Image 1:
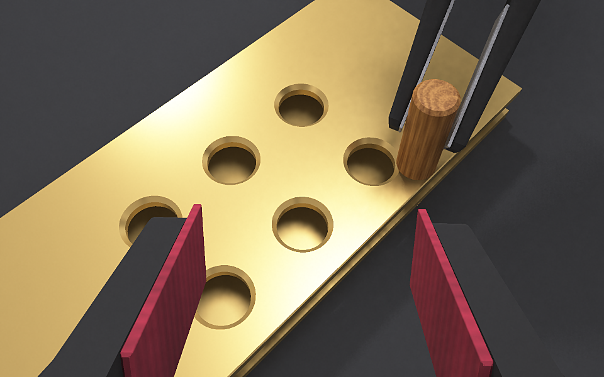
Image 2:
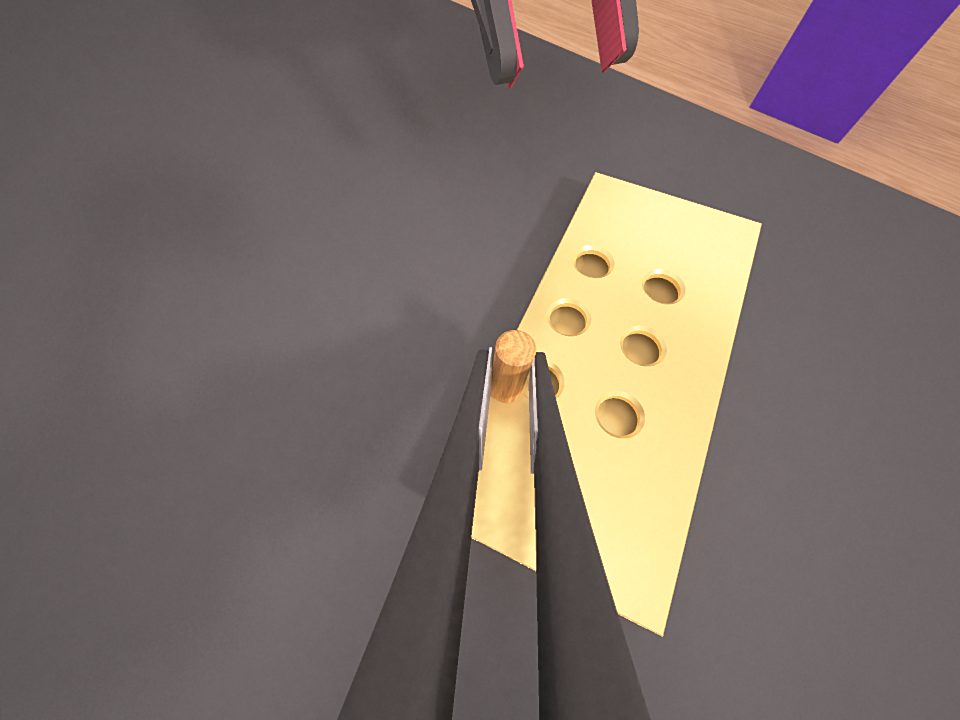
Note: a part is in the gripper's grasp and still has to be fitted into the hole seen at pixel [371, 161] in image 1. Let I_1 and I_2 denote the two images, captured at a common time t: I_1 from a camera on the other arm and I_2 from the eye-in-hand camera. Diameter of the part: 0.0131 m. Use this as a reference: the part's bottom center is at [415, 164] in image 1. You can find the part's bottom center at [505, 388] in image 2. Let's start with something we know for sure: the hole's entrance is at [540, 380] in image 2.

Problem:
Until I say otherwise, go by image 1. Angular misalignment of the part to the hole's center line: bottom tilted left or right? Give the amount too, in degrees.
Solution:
Right, 3°

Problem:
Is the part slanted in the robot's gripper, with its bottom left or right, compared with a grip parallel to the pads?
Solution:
Right

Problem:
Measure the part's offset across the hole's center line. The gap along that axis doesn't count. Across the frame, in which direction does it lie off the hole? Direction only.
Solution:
right
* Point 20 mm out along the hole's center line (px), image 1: [381, 125]
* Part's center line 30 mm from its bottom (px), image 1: [433, 108]
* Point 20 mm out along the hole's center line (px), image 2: [547, 359]
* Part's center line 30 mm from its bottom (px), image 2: [514, 354]
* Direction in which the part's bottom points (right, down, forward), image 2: [-0.04, 0.44, 0.90]
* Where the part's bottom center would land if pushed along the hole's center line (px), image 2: [505, 388]
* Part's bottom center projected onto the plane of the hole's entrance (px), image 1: [415, 165]

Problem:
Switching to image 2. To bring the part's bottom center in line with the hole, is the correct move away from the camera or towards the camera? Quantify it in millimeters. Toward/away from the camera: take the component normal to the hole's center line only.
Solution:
Away, 7 mm

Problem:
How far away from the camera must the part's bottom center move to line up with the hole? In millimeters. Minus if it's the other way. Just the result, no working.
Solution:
7
